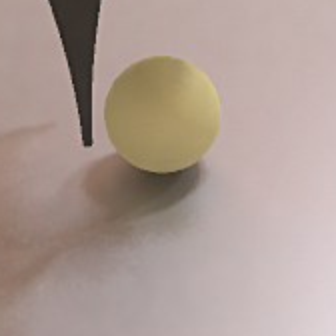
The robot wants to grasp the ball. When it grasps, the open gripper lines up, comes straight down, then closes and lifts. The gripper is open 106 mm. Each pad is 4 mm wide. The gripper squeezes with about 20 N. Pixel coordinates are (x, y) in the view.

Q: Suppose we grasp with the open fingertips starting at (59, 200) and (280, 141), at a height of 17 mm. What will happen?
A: The fingers miss it, and close on air.
